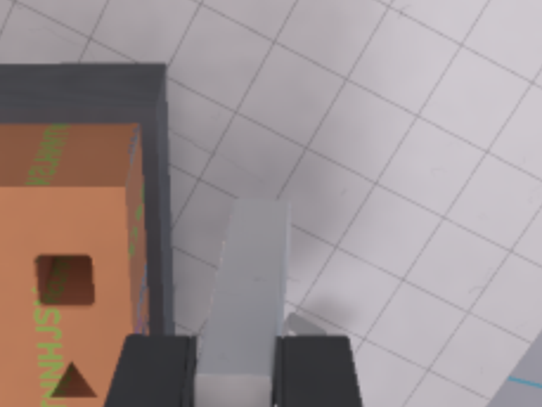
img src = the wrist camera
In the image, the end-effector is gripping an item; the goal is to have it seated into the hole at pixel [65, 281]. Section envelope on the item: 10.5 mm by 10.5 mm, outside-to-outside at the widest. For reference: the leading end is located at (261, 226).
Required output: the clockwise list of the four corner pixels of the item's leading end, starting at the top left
(232, 198), (290, 199), (289, 254), (232, 253)
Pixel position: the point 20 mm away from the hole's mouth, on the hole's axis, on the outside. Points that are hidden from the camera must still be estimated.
(51, 329)
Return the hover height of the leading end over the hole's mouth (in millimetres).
8.8
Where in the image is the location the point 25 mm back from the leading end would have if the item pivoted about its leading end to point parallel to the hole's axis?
(259, 287)
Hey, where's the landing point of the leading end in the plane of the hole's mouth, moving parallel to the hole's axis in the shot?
(262, 207)
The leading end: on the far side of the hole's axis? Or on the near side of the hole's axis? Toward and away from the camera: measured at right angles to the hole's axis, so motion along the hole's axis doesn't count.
near side
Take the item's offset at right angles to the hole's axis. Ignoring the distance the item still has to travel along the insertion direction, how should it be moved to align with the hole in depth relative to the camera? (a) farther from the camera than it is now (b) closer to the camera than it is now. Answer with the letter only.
a
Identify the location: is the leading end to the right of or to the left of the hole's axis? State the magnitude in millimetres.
34.6 mm right
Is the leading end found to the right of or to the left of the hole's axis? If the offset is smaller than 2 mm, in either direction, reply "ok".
right
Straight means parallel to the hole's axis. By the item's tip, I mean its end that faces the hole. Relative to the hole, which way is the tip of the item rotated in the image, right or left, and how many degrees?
Right, 3 degrees
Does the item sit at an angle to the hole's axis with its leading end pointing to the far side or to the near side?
far side
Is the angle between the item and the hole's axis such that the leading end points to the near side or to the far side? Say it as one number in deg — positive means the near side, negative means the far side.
-6
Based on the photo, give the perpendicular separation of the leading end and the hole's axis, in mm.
41.0
